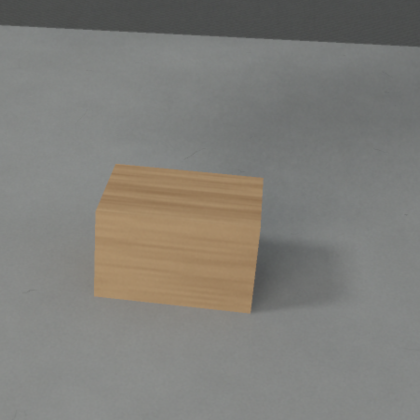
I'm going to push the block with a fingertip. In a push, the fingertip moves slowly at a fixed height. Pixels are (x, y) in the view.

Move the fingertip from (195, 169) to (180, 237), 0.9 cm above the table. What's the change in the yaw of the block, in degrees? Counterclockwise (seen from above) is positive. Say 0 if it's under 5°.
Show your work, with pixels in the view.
In the view, it goes mostly down.
The center of mass is at (180, 235). Projected to the push's height, it's at (179, 247).
The push's line passes through the center of mass.
Pushing down, through the center of mass, slides it with almost no turn.
Answer: 0
